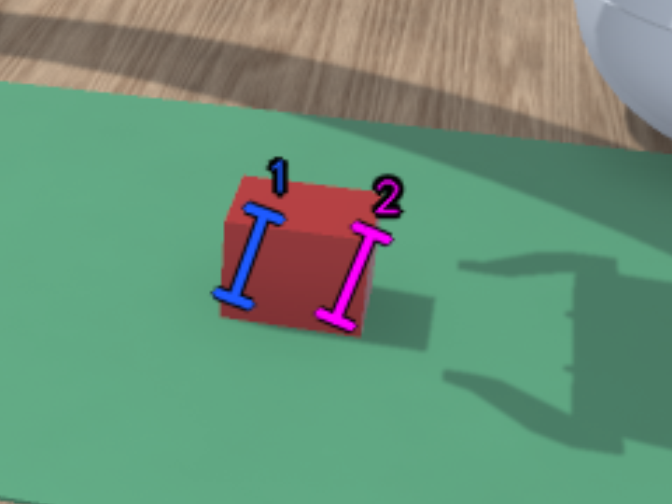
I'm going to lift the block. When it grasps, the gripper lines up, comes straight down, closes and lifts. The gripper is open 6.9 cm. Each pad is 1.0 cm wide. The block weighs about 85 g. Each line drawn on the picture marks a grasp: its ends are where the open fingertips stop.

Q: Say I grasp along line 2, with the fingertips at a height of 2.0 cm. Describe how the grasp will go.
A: It's held firmly, and lifts cleanly.
